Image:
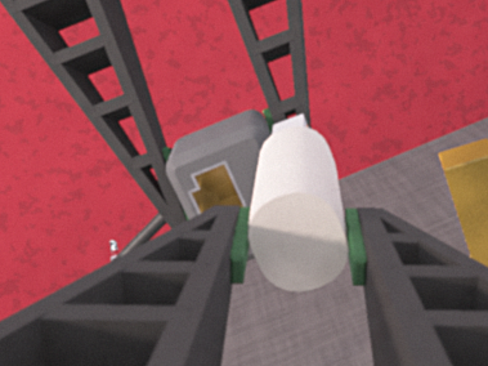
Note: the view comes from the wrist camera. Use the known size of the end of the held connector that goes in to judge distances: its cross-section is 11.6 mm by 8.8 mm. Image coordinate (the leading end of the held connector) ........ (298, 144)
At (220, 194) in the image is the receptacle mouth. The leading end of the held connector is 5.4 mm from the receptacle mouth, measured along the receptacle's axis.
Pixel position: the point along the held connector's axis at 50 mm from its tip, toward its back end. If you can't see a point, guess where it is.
(298, 236)
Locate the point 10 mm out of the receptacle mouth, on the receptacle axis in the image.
(218, 210)
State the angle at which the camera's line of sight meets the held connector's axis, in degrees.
16 degrees
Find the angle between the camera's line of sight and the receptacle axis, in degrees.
20 degrees
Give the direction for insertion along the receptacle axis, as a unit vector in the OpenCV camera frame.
[-0.03, -0.29, 0.96]
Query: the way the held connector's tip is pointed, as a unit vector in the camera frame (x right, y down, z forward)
[0.02, -0.30, 0.95]
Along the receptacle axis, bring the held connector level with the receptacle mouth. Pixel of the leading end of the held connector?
(296, 137)
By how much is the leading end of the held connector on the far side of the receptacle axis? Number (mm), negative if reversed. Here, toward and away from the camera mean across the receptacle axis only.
-13.2
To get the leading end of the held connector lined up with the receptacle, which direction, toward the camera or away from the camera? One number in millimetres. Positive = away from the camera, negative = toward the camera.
13.2
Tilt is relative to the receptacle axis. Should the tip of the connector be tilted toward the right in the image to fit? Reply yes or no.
no
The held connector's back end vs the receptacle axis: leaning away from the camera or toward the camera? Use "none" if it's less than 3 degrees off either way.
none
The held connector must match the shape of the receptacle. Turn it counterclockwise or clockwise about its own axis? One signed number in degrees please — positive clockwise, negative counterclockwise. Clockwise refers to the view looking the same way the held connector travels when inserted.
-1
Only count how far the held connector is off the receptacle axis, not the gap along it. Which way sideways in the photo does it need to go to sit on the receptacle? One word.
left
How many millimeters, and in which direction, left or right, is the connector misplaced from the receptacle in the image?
16.9 mm, right
